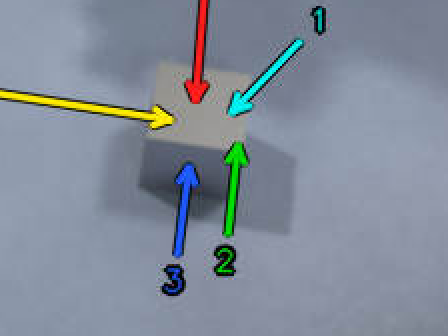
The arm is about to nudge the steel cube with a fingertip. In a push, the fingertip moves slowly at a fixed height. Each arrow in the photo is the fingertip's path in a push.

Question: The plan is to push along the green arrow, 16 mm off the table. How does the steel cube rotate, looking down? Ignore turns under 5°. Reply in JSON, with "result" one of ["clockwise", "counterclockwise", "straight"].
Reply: {"result": "counterclockwise"}
